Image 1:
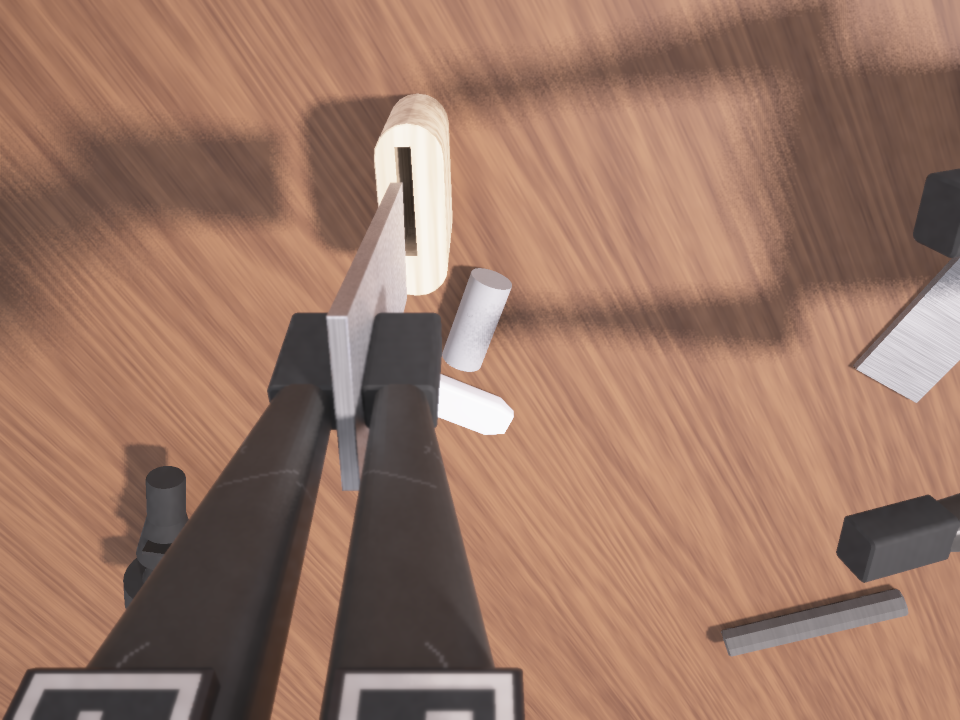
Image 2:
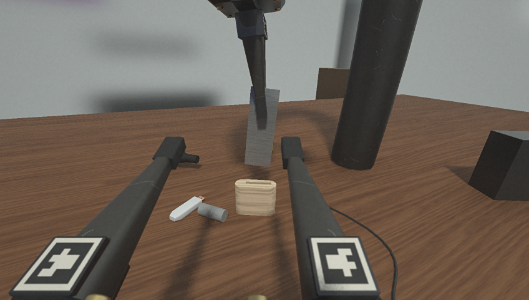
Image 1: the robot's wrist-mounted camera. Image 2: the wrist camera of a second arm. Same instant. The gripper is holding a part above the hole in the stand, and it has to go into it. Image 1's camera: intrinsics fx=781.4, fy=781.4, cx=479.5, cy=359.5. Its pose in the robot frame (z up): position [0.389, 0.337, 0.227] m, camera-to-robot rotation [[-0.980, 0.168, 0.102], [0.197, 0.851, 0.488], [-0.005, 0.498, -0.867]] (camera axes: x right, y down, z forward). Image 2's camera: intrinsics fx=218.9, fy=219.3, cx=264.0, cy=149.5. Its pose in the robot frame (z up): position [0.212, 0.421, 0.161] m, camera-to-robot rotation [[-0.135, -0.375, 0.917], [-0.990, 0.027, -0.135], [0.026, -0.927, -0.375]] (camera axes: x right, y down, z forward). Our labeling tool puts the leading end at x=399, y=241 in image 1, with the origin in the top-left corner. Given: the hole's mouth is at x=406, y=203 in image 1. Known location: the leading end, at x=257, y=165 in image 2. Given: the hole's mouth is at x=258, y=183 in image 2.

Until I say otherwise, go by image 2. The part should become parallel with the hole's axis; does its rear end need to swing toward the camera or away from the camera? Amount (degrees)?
1° away
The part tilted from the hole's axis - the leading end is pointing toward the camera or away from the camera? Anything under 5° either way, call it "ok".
ok
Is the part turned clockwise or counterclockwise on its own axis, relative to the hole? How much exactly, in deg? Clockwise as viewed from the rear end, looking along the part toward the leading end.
1° clockwise
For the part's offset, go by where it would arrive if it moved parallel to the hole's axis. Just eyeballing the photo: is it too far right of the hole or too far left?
It's too far left.
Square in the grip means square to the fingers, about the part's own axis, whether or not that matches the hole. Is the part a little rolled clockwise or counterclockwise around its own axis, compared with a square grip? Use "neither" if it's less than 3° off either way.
neither
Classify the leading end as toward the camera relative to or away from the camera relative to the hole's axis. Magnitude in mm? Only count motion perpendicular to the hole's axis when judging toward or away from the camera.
0.0 mm
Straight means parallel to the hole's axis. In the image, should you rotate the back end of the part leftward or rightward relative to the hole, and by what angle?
Leftward, 5°
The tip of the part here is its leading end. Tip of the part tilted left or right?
Left
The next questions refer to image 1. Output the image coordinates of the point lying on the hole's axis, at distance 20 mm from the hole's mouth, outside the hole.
x=398, y=231
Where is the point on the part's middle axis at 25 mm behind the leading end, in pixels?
x=387, y=277
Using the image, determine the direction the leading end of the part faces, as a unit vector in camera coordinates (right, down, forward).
[0.00, -0.42, 0.91]
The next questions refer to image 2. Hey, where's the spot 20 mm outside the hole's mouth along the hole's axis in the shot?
x=258, y=166
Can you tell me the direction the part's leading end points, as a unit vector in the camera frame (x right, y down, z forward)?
[-0.11, 0.92, 0.38]
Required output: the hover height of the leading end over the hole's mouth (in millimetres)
21.9
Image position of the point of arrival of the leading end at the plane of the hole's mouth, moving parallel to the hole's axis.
x=256, y=183
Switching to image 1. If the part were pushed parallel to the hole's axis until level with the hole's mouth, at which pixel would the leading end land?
x=407, y=209
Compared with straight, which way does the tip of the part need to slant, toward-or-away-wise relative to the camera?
Toward the camera
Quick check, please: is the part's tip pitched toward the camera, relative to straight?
No
